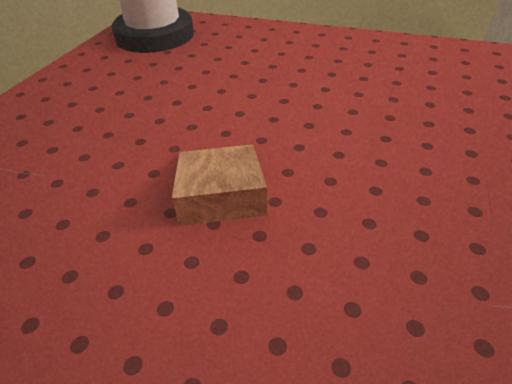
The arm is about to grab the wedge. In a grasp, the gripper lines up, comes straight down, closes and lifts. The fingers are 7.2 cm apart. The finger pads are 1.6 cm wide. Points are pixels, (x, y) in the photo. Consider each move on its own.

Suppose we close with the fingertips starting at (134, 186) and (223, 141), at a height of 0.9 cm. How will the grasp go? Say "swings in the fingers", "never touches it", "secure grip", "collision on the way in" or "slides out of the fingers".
slides out of the fingers

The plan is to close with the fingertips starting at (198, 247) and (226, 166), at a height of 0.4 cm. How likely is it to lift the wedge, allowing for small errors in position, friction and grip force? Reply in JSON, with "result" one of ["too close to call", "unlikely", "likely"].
{"result": "unlikely"}
